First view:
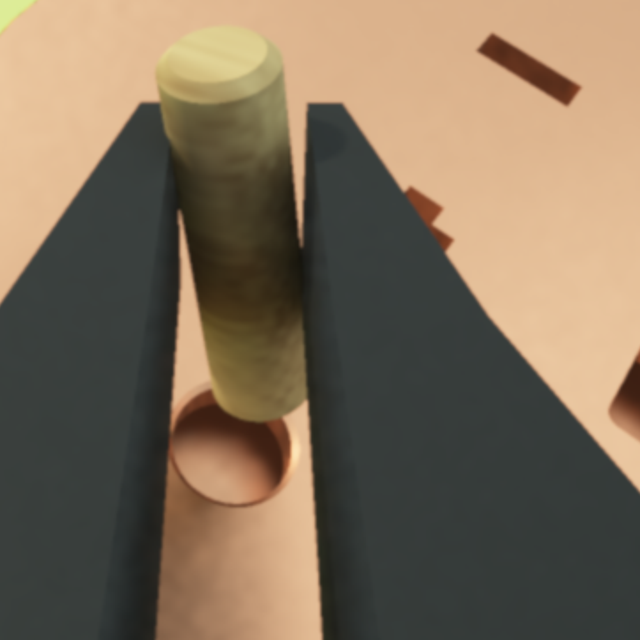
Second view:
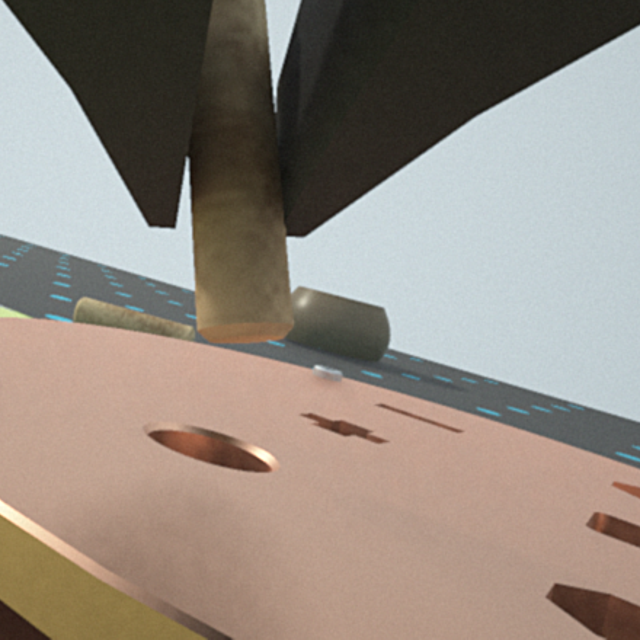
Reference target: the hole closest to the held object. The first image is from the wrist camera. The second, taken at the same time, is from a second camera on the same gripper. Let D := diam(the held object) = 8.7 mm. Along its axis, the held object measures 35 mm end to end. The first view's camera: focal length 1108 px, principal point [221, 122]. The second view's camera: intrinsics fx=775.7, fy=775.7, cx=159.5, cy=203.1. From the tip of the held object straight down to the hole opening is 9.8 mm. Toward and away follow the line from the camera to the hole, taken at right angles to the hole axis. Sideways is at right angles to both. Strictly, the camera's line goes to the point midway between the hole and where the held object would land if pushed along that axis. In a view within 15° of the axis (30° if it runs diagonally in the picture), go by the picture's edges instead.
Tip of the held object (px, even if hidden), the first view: [263, 386]
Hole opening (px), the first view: [233, 440]
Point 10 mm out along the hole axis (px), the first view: [254, 392]
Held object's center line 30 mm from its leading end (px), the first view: [224, 108]
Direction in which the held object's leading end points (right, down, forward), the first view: [0.11, 0.79, 0.60]
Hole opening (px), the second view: [211, 445]
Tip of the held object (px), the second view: [246, 339]
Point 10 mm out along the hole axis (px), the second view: [238, 335]
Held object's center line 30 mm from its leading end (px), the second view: [225, 39]
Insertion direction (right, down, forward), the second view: [-0.25, 0.97, -0.05]
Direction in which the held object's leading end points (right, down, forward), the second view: [0.04, 0.96, -0.27]
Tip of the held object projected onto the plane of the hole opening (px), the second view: [219, 446]
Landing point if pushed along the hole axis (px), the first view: [242, 434]

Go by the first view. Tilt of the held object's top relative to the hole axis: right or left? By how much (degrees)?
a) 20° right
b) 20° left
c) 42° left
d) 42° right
b

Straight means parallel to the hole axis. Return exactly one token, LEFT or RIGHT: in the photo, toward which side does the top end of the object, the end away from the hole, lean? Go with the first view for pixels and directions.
LEFT

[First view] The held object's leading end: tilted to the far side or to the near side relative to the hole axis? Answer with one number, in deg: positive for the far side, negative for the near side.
-6

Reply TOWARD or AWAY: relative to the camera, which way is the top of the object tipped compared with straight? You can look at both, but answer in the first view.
AWAY

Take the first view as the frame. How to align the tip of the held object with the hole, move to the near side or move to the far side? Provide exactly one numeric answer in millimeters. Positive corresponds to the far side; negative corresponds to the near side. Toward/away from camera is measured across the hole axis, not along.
-1.0

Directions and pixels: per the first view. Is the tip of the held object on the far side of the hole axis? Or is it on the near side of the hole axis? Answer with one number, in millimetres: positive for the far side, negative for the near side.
1.0

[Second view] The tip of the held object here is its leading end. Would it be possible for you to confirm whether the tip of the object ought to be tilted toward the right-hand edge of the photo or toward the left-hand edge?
It ought to be tilted toward the left-hand edge.
